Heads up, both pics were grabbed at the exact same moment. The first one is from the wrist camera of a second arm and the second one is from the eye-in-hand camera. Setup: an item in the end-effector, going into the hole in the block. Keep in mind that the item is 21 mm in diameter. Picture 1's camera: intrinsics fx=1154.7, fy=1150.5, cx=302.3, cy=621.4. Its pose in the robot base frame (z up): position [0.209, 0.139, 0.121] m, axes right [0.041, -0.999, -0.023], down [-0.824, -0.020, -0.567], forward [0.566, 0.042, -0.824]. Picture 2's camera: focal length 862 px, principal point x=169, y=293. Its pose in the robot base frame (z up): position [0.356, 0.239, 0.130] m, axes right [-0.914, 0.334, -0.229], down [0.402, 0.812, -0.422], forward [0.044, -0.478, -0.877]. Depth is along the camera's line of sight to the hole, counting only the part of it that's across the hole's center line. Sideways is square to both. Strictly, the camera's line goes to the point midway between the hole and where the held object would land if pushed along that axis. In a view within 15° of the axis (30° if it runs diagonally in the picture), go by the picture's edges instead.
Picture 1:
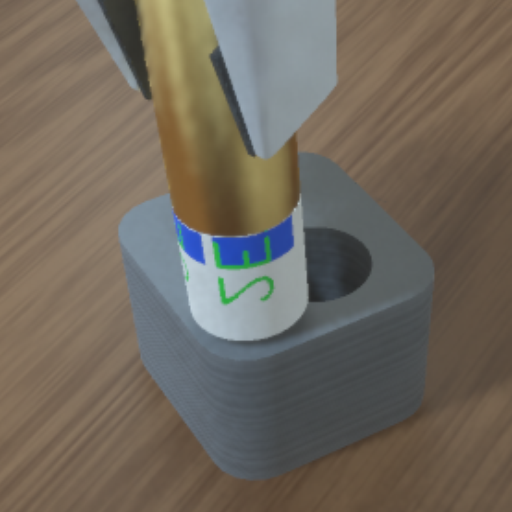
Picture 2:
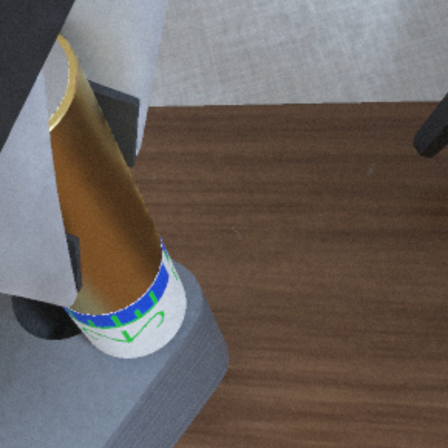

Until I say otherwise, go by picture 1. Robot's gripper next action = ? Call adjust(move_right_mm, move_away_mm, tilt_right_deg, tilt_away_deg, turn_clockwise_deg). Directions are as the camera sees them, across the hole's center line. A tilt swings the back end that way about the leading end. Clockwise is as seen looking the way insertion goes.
adjust(12.0, 11.5, 2, 1, 0)
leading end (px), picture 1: x=249, y=301
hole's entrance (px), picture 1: x=313, y=263
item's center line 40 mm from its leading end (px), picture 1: x=222, y=91
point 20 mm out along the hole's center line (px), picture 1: x=312, y=167
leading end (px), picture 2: x=133, y=307
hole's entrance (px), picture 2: x=61, y=290
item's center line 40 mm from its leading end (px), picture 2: x=70, y=206
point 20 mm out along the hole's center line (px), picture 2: x=24, y=243
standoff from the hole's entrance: 1.5 mm
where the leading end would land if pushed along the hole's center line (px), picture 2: x=135, y=310
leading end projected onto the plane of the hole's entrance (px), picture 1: x=249, y=308

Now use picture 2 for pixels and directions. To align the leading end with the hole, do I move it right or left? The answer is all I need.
left

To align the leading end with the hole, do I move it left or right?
left

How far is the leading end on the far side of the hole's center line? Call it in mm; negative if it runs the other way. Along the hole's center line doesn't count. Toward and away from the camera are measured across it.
-13.7

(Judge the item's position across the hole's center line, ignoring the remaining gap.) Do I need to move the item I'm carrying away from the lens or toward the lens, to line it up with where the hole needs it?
I need to move it away from the lens.
